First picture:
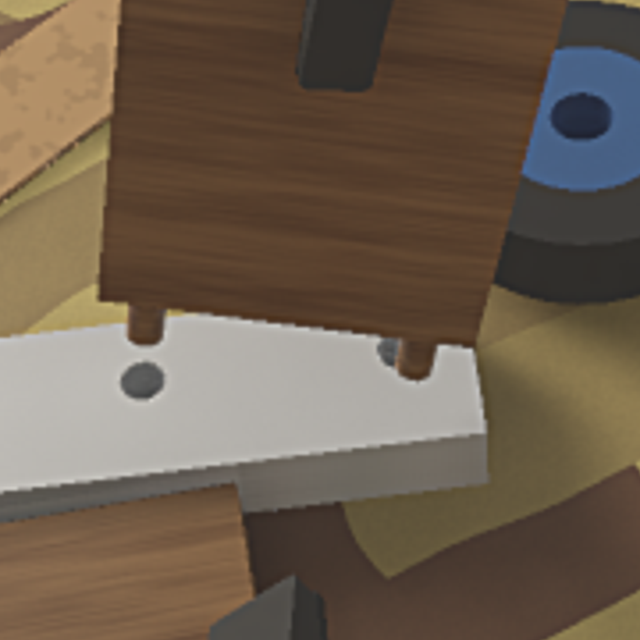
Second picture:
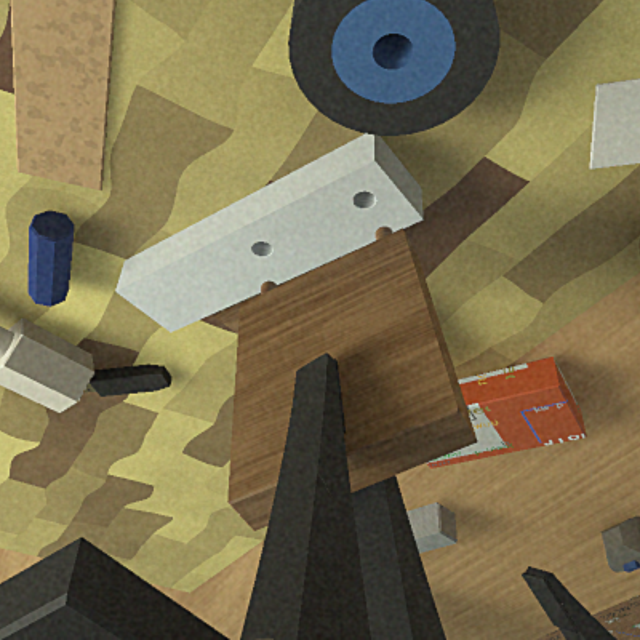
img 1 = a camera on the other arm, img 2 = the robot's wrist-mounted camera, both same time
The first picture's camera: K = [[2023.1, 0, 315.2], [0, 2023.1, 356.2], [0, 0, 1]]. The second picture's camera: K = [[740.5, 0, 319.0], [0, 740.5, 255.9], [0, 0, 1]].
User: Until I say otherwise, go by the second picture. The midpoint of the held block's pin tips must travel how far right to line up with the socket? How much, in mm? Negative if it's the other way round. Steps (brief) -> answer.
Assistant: Tip at (325, 260), socket at (311, 225)
Gap along the axis ≈ 9.5 mm
Pushed straight in, it lands at (326, 234)
Its miss has a component of 16.1 px right
Scale that way ≈ 3.7 px/mm
Offset = 16.1 / 3.7 = 4.4 mm
=> -4.4

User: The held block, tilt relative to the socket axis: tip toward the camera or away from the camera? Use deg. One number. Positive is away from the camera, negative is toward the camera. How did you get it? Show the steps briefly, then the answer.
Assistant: If it were straight, the held block would be seen about 47° from end-on
It's seen about 32° from end-on
Its tail end leans 47 - 32 = 15° toward the camera, so its tip points away from the camera
=> +15

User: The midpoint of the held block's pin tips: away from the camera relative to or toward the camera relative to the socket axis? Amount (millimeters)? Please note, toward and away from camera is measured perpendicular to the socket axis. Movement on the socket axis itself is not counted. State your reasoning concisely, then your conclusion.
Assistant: The second picture: tip at (325, 260), socket at (311, 225)
The first picture: tip at (279, 354), socket at (271, 365)
Let g be the gap along the axis, d the offset away from the second picture's camera, and s the offset to the right in the second picture
s ≈ 4.3 mm
In the second picture it looks 8.8 mm out along the axis: 0.7 g + 0.71 d - 0.01 s = 8.8
In the first picture it looks 1.2 mm out along the axis: 0.57 g - 0.61 d - 0.55 s = 1.2
Solving: g = 9.5 mm, d = 3.1 mm
=> 3.1 mm away

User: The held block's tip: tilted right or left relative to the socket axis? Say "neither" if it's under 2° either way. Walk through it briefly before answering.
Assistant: Tip at (325, 260)
50 mm back along its center line: (340, 389)
If it were straight, that would be at (316, 429)
The difference has a component of 20.4 px right
At about 4.74 px/mm, that's 20.4 / 4.74 = 4.3 mm
Its tail end leans asin(4.3 / 50) = 5° that way, so its tip points left
=> left

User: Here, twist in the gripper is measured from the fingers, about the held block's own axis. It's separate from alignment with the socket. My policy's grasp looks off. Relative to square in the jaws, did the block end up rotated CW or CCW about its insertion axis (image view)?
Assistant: CW

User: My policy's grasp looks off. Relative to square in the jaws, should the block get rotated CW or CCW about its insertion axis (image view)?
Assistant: CCW

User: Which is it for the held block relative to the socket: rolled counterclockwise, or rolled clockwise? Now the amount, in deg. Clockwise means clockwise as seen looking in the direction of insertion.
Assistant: 8° clockwise

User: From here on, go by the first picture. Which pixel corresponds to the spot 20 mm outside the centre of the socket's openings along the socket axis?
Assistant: (254, 273)

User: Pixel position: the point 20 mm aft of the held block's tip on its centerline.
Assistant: (299, 236)

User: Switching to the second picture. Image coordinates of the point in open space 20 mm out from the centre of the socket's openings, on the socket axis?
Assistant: (307, 281)

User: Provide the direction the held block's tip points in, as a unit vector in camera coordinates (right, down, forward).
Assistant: [-0.06, -0.52, 0.85]

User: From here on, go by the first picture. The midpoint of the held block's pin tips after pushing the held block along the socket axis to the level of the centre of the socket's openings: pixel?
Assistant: (286, 395)
